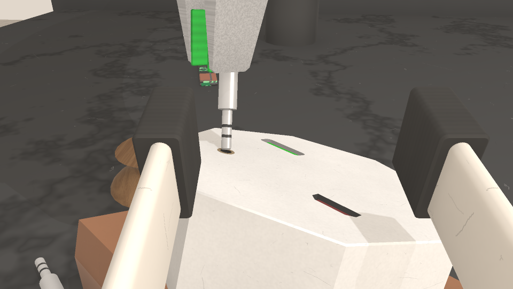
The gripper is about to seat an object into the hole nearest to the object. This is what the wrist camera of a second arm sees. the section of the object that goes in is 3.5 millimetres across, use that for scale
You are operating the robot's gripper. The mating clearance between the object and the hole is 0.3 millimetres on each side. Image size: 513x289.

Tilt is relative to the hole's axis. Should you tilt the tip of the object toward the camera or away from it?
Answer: away
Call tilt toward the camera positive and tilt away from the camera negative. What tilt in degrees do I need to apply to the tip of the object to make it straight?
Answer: -16°
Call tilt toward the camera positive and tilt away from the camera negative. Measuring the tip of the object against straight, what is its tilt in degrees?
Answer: +16°
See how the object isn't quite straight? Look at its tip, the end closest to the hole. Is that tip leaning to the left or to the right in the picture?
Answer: Right
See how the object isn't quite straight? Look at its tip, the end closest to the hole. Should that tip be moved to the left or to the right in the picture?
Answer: Left
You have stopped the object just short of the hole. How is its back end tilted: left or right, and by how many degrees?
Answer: Left, 10°
